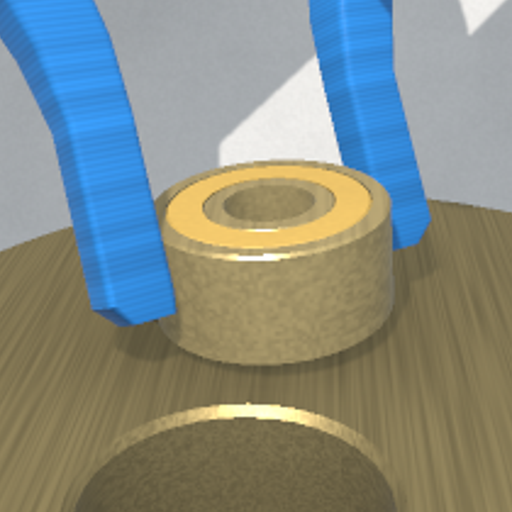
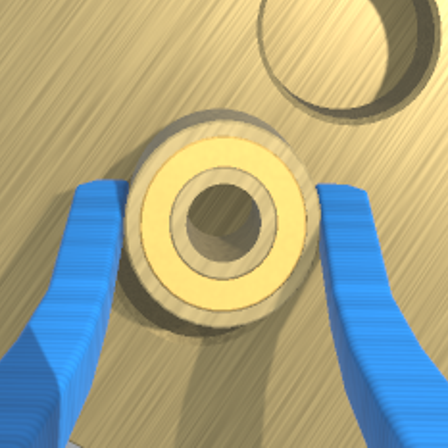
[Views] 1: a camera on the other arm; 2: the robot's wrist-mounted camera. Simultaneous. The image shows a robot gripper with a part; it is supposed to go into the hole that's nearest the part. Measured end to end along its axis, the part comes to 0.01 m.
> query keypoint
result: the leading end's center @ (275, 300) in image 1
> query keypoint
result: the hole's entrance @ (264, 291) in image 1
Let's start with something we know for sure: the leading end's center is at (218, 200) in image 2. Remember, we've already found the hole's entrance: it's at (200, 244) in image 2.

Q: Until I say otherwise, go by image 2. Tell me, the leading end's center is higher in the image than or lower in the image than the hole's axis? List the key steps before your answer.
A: Leading end at (218, 200), hole at (200, 244)
Gap along the axis ≈ 2.0 mm
Pushed straight in, it lands at (218, 196)
Its miss has a component of 47.3 px toward the top of the picture
Scale that way ≈ 8.06 px/mm
Offset = 47.3 / 8.06 = 5.9 mm
Answer: Higher
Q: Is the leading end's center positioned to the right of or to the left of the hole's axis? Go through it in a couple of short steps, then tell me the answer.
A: Leading end at (218, 200), hole at (200, 244)
Gap along the axis ≈ 2.0 mm
Pushed straight in, it lands at (218, 196)
Its miss has a component of 18.3 px right
Scale that way ≈ 7.69 px/mm
Offset = 18.3 / 7.69 = 2.4 mm
Answer: Right
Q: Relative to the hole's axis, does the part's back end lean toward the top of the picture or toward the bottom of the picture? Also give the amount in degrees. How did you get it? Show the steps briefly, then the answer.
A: Leading end at (218, 200)
10 mm back along its center line: (223, 221)
If it were straight, that would be at (217, 221)
The difference has a component of 0.0 px toward the bottom of the picture
At about 9.04 px/mm, that's 0.0 / 9.04 = 0.0 mm
Its back end leans asin(0.0 / 10) = 0° that way
Answer: 0°
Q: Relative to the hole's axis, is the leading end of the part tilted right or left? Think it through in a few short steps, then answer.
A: Leading end at (218, 200)
10 mm back along its center line: (223, 221)
If it were straight, that would be at (217, 221)
The difference has a component of 5.6 px right
At about 8.63 px/mm, that's 5.6 / 8.63 = 0.6 mm
Its back end leans asin(0.6 / 10) = 3° that way, so its leading end points left
Answer: Left
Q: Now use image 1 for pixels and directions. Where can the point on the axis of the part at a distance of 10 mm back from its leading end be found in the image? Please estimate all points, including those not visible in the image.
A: (269, 206)
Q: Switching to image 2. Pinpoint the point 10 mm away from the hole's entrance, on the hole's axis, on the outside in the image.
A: (197, 269)
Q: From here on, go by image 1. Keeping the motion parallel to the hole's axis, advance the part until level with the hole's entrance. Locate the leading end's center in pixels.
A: (275, 319)
